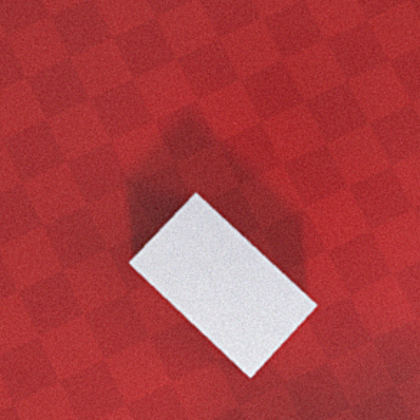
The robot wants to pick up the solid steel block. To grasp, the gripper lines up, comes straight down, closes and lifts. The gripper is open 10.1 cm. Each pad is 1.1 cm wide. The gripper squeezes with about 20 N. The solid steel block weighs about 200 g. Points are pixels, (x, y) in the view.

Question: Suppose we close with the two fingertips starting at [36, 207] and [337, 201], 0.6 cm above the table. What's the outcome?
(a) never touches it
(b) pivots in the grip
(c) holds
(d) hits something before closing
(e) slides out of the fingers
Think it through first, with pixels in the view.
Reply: Way in: clear.
The fingers overlap it by 1.0 cm from their tips.
They meet a corner or a slope.
That's too steep for friction to hold.
Answer: e
